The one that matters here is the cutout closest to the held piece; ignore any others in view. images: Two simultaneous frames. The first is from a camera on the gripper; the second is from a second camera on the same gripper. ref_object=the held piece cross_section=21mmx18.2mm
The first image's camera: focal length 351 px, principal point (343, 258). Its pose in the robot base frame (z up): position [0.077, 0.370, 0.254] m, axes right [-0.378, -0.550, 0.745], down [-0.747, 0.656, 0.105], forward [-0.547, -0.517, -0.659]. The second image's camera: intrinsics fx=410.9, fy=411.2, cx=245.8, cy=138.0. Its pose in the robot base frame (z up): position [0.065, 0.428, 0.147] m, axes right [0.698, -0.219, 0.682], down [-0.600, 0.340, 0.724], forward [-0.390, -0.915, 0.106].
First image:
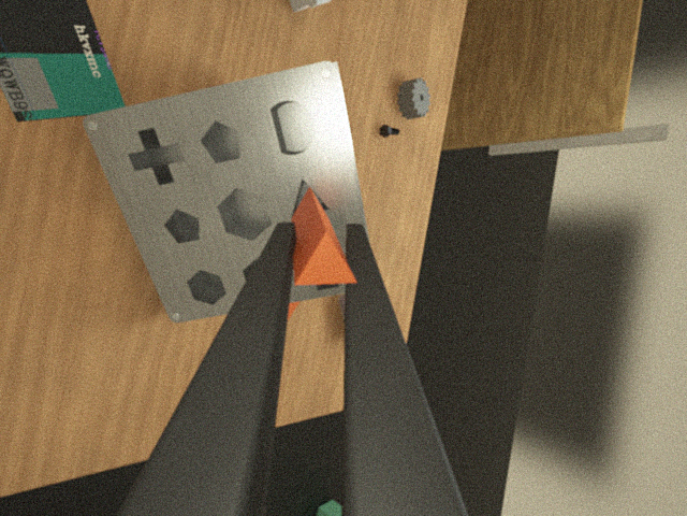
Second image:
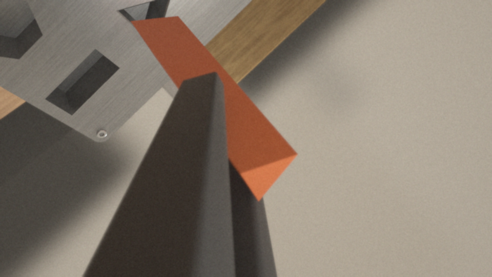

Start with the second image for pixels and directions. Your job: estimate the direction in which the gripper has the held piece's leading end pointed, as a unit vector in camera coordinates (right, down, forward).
[-0.51, -0.65, 0.56]

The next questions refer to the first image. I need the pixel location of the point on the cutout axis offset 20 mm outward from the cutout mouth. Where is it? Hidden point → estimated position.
(304, 211)

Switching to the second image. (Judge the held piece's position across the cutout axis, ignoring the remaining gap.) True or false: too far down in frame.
True

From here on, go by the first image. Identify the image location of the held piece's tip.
(309, 208)

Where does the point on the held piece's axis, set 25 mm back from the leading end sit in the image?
(312, 218)

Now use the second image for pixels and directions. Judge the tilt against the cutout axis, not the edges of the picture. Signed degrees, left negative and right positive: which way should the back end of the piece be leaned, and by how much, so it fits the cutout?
-5°

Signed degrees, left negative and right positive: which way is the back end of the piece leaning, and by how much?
+5°

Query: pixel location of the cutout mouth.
(148, 18)

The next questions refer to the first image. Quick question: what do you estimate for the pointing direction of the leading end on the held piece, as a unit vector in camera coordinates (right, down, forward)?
[-0.15, -0.35, 0.92]

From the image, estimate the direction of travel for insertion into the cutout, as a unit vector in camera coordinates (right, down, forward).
[0.00, -0.37, 0.93]

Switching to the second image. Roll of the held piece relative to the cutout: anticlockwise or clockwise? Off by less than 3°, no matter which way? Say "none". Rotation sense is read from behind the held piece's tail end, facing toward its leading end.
Clockwise

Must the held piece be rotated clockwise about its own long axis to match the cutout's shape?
No

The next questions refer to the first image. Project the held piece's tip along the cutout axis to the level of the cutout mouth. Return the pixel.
(311, 204)

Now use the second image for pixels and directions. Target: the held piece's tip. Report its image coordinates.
(154, 31)

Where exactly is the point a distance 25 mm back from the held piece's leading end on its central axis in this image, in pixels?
(178, 63)

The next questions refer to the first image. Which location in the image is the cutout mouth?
(307, 202)

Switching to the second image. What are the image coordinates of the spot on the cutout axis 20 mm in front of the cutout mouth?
(162, 37)

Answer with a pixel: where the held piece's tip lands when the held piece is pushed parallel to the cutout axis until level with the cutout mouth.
(148, 23)

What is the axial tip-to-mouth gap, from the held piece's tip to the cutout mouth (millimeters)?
9

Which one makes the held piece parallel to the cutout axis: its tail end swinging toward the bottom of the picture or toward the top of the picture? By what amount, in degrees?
7° up

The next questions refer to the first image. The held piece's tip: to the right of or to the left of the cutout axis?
Right
